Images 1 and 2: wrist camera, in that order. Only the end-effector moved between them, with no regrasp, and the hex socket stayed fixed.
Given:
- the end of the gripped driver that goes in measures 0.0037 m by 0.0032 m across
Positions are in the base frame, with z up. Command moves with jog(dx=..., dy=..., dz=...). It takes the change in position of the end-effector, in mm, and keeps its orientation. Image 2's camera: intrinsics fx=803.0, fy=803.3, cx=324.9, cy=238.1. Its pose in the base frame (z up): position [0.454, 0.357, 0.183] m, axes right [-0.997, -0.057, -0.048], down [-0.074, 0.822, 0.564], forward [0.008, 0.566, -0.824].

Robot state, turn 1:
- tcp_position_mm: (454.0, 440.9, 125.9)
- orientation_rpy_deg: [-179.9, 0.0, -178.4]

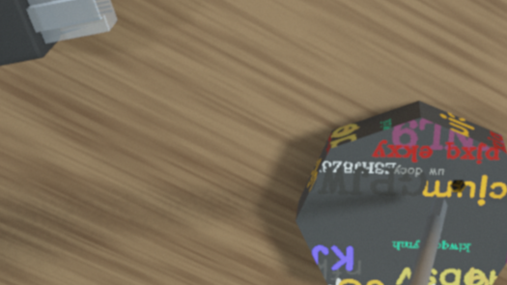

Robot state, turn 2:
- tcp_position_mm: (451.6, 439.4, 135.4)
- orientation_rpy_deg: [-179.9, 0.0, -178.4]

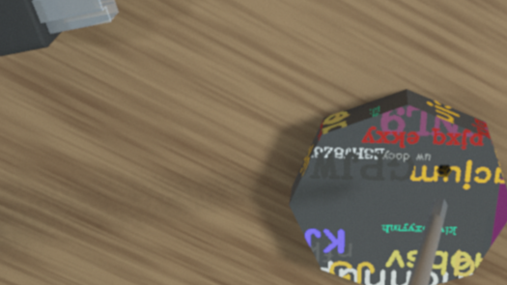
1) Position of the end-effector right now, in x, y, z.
(451.6, 439.4, 135.4)

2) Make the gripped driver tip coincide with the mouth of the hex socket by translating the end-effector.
jog(dx=-2.4, dy=0.7, dz=-17.0)
